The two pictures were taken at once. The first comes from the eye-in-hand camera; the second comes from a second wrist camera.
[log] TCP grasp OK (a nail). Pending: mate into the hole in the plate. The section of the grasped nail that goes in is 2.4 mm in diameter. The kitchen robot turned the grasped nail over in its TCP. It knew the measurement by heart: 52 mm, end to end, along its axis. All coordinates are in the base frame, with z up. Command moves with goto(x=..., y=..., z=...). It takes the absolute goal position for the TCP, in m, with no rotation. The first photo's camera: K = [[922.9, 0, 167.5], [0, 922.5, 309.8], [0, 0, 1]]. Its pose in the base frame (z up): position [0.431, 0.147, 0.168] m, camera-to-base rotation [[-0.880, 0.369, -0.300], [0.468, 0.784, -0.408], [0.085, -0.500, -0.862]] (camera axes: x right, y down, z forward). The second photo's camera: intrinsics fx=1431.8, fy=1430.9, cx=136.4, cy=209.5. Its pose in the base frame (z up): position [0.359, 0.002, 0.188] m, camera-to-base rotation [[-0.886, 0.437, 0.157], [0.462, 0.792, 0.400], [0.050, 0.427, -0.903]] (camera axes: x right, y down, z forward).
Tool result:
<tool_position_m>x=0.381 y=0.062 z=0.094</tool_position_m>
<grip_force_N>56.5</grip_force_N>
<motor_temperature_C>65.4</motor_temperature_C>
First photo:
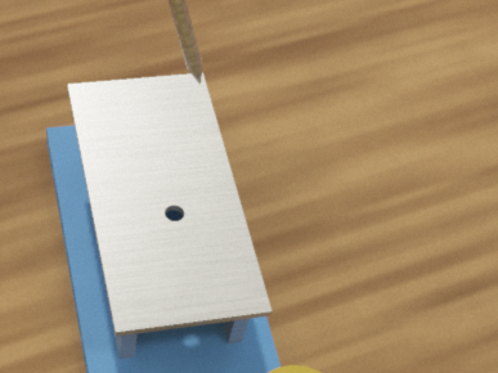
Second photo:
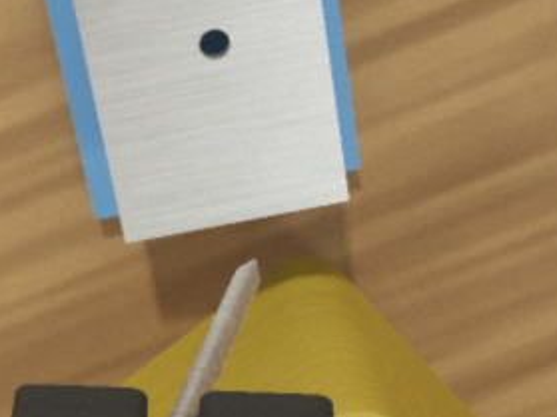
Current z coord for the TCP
0.094 m
